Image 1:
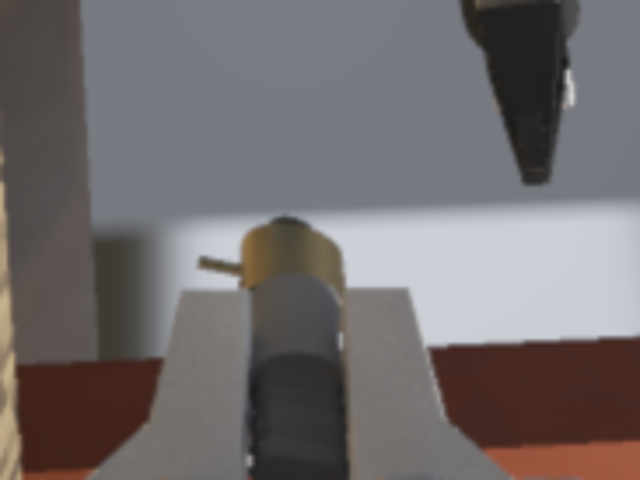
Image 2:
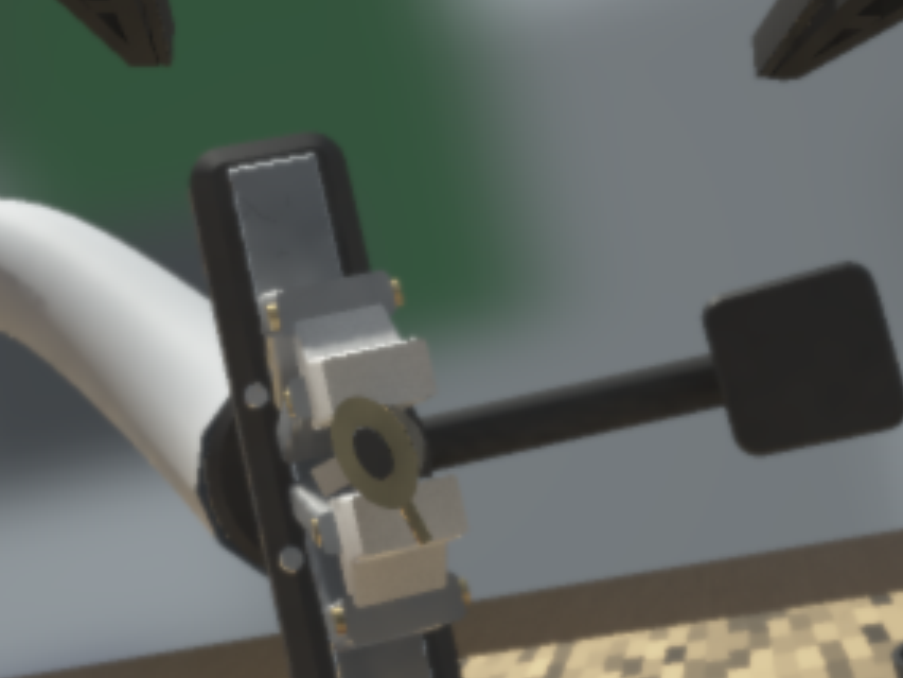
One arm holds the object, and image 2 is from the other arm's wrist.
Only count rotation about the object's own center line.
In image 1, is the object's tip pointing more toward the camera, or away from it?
Away
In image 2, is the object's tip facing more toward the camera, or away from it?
Toward
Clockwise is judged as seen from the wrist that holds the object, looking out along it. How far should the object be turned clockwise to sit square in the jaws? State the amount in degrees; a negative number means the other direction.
-16.2
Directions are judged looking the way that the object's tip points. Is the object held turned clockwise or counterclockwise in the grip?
Clockwise
